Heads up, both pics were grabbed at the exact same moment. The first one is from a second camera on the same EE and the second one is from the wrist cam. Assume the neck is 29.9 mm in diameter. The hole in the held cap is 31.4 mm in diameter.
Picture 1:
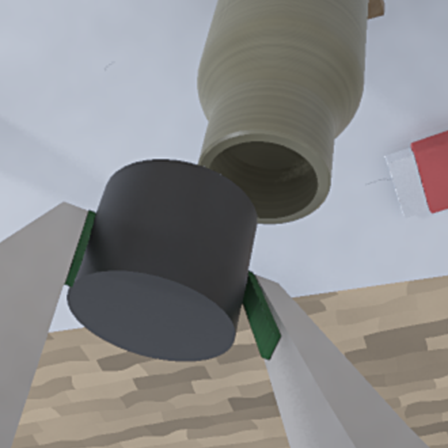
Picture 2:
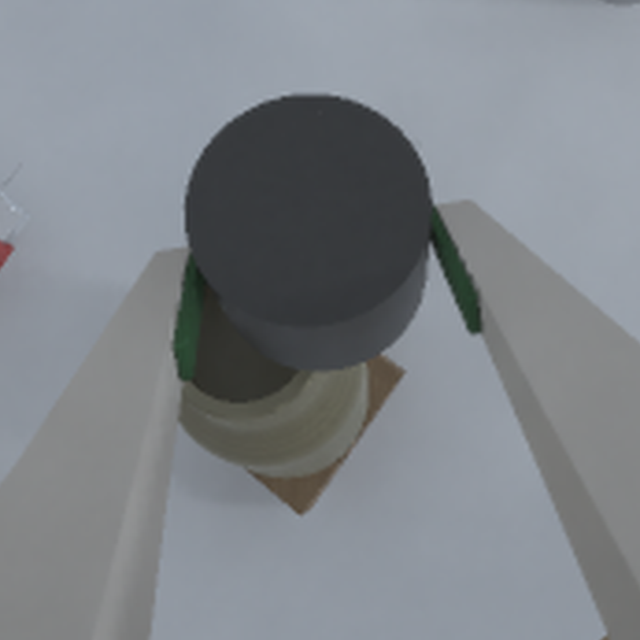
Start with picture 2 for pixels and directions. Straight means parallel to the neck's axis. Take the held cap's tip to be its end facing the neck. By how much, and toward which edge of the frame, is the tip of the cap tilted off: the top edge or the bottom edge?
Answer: 4° toward the bottom edge
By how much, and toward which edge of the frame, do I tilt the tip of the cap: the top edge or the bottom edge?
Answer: 4° toward the top edge
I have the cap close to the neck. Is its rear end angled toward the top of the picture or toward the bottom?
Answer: Top
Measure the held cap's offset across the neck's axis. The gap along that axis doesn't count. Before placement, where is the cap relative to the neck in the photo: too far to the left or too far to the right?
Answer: It's too far to the right.
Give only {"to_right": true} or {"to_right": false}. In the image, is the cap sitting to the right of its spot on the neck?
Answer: {"to_right": true}
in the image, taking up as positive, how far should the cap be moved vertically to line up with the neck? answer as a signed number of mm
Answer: -8 mm
